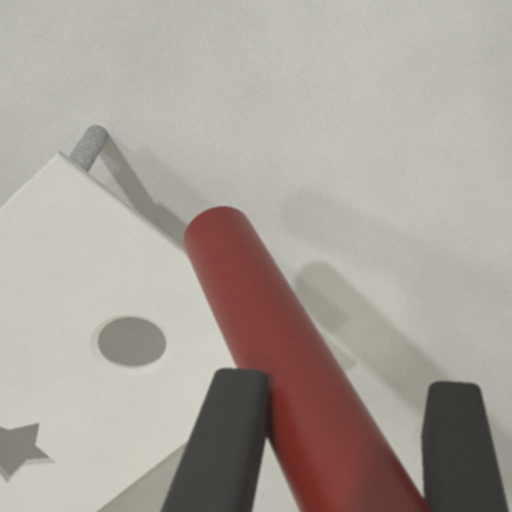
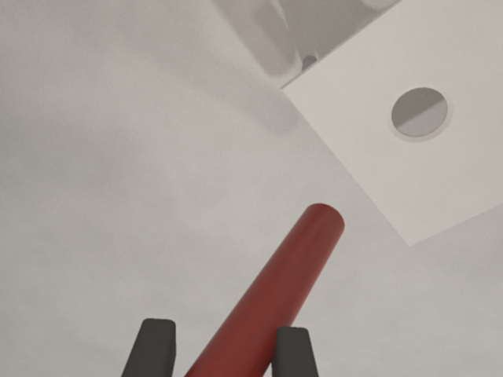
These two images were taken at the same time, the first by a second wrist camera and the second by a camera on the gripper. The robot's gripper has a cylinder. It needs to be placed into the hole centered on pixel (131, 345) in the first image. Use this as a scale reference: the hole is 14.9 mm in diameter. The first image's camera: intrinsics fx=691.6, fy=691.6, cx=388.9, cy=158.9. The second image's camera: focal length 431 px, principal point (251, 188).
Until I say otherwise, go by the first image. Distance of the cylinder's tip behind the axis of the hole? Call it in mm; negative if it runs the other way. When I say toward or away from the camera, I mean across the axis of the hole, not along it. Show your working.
The first image: tip at (216, 232), hole at (131, 345)
The second image: tip at (325, 219), hole at (419, 114)
Let g be the gap along the axis, d the offset away from the first image's camera, and s the offset to the right in the first image
s ≈ 10.9 mm
In the first image it looks -23.9 mm out along the axis: 0.66 g + 0.75 d - 0.04 s = -23.9
In the second image it looks 17.2 mm out along the axis: 0.45 g - 0.55 d - 0.7 s = 17.2
Solving: g = 8.2 mm, d = -38.5 mm
=> -38.5

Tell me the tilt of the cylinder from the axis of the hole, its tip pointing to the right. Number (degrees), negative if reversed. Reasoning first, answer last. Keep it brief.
Tip at (216, 232)
50 mm back along its center line: (308, 406)
If it were straight, that would be at (178, 431)
The difference has a component of 120.6 px to the right
At about 7.34 px/mm, that's 120.6 / 7.34 = 16.4 mm
Its tail end leans asin(16.4 / 50) = 19° that way, so its tip points to the left
=> -19
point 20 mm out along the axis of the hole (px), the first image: (110, 413)
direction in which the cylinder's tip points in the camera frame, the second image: [0.46, -0.47, 0.75]
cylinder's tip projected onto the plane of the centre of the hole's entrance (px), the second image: (325, 204)
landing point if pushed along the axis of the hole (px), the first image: (219, 212)
